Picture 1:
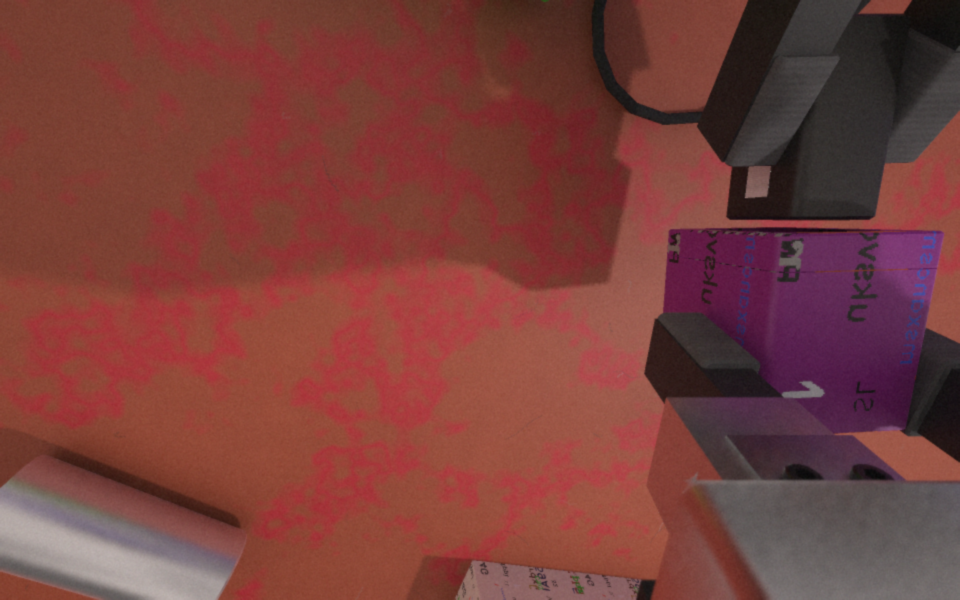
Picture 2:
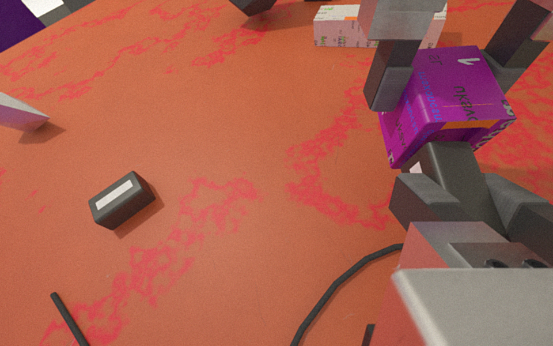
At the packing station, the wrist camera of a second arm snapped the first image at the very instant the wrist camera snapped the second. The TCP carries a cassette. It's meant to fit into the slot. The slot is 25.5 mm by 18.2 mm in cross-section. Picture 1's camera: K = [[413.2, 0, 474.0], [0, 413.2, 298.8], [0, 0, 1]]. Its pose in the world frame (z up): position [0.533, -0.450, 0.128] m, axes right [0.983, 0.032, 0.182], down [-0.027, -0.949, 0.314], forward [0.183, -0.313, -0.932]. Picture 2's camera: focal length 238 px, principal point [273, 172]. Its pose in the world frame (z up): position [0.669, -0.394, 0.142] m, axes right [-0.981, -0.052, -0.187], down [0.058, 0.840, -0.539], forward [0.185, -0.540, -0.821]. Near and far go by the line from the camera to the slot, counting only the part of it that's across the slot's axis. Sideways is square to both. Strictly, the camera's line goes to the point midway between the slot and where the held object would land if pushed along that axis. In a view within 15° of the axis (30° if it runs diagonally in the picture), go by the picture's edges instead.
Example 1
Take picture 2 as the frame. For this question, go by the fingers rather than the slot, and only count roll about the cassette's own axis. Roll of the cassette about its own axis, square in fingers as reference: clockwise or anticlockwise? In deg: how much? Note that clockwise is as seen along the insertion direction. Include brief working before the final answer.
Across its leading end, its midline runs from [413, 155] to [449, 155]
Square in the fingers, that would run from [413, 155] to [449, 155]
So it's rolled about 0°
Answer: 0°

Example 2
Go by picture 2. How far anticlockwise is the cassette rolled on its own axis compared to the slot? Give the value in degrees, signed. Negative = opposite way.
-5

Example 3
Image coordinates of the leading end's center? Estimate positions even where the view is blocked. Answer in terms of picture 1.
[791, 219]

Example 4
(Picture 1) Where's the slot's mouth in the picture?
[780, 229]

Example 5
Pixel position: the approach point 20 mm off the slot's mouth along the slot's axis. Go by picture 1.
[792, 133]

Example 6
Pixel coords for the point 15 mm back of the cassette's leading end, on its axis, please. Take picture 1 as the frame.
[801, 149]

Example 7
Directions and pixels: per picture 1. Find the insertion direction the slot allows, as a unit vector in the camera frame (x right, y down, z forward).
[0.02, 0.98, 0.19]

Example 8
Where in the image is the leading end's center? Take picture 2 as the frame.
[431, 155]

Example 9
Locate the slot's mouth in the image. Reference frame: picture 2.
[443, 148]

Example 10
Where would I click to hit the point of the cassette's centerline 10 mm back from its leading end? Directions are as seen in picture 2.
[437, 176]

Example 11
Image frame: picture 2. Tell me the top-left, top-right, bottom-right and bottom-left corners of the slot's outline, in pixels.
[436, 131], [487, 129], [448, 161], [408, 163]

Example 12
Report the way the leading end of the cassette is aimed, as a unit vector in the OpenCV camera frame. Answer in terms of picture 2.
[0.01, -0.90, 0.43]

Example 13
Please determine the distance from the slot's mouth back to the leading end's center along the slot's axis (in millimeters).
2.0 mm

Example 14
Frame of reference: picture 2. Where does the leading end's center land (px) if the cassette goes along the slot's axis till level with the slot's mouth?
[429, 151]

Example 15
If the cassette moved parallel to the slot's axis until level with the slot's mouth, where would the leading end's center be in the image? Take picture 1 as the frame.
[790, 229]
